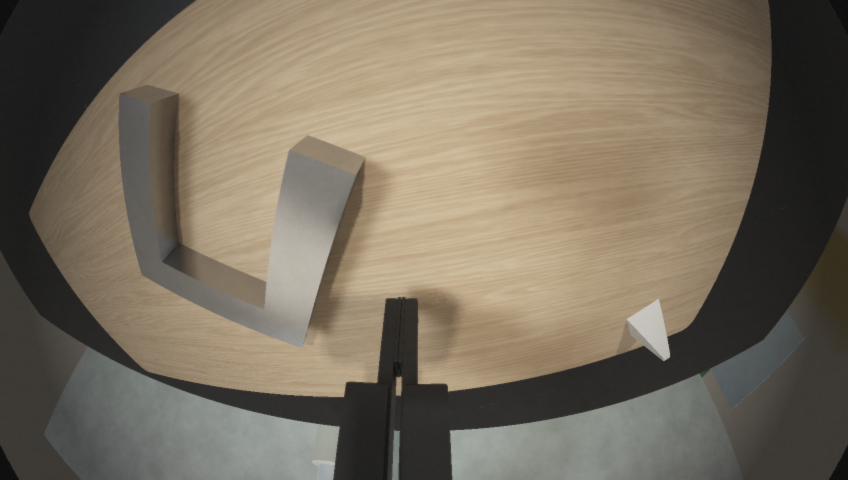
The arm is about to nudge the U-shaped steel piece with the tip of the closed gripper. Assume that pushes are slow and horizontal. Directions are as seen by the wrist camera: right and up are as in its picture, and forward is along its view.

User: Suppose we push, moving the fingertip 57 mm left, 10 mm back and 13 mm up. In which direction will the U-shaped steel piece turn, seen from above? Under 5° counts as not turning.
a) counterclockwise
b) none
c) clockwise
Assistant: b
